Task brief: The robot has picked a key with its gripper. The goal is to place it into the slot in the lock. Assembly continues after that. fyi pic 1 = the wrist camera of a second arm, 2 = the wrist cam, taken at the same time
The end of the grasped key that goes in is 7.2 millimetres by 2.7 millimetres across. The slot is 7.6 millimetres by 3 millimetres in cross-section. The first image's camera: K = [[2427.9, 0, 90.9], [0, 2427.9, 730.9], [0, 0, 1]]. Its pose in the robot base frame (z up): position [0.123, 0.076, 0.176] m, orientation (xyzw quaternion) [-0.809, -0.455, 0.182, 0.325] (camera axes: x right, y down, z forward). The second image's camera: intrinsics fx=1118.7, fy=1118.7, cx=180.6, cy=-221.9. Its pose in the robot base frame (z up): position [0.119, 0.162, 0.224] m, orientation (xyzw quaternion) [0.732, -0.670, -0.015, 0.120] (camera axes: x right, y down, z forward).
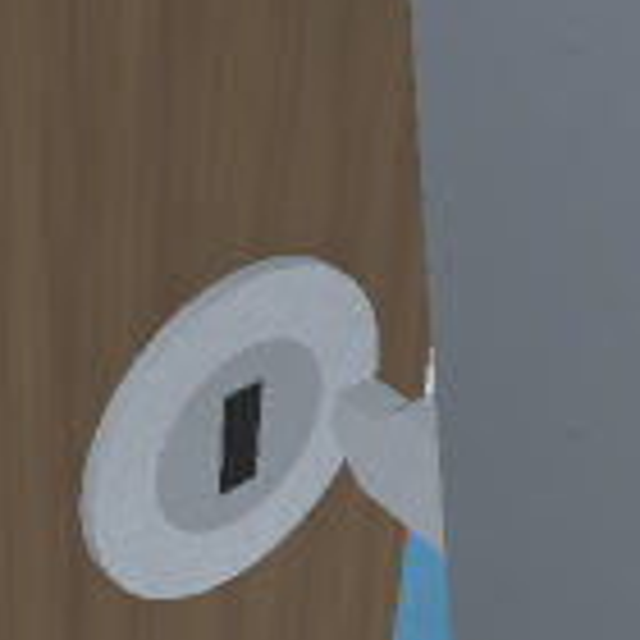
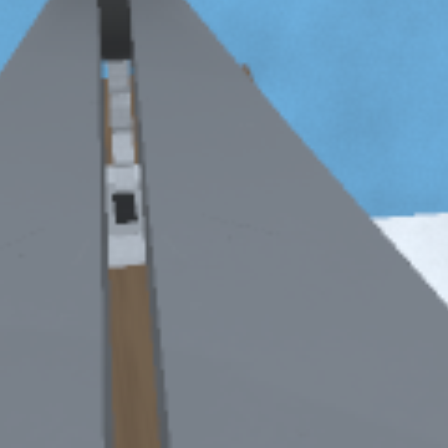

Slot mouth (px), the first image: (240, 437)
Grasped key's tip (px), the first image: (351, 399)
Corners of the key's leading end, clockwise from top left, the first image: (337, 393), (371, 376), (364, 406), (330, 423)
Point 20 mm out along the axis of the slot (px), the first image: (483, 617)
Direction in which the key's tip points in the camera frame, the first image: [-0.64, -0.61, 0.47]
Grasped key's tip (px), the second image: (125, 184)
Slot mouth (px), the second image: (124, 207)
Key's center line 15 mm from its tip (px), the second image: (118, 74)
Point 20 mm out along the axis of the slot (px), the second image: (117, 74)
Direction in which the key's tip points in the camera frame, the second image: [0.05, 0.99, 0.13]
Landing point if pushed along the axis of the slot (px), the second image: (128, 241)
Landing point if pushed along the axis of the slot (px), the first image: (249, 328)
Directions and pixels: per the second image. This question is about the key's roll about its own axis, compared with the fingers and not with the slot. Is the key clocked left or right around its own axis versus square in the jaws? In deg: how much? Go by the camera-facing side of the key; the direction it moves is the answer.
0°
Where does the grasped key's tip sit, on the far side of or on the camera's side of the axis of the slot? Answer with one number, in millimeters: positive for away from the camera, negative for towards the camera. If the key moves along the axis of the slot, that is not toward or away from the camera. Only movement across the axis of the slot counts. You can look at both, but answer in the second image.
-8
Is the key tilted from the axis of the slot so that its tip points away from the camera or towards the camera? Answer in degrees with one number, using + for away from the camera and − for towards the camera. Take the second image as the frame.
-4
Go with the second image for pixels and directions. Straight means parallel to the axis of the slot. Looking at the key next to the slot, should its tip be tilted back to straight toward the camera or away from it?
Its tip should be tilted back away from the camera.
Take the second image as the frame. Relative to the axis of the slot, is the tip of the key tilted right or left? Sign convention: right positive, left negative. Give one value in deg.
0
